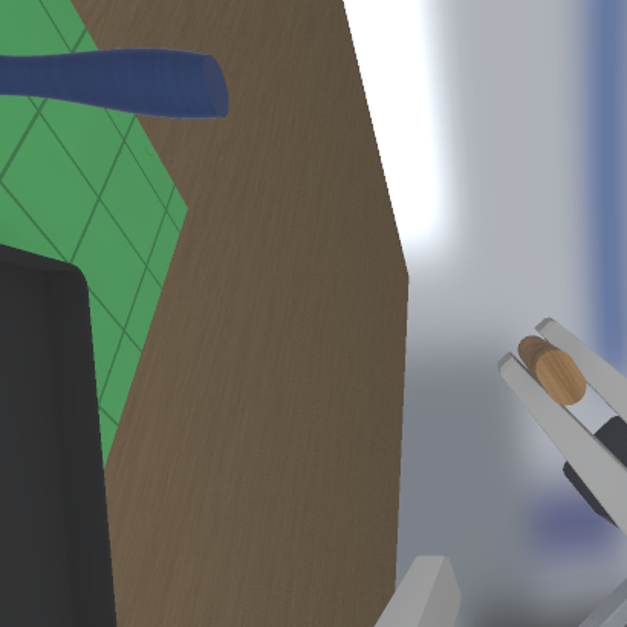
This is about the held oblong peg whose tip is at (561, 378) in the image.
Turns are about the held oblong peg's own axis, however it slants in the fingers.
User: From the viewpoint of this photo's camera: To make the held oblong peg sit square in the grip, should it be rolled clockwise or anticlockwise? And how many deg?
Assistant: anticlockwise, 11 degrees
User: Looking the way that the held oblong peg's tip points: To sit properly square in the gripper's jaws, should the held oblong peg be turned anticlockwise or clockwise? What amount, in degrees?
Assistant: clockwise, 11 degrees
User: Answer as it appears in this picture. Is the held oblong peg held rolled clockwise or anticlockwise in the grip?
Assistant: clockwise
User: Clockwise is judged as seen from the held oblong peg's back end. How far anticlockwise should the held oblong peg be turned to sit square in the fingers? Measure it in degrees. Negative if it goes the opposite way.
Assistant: -11
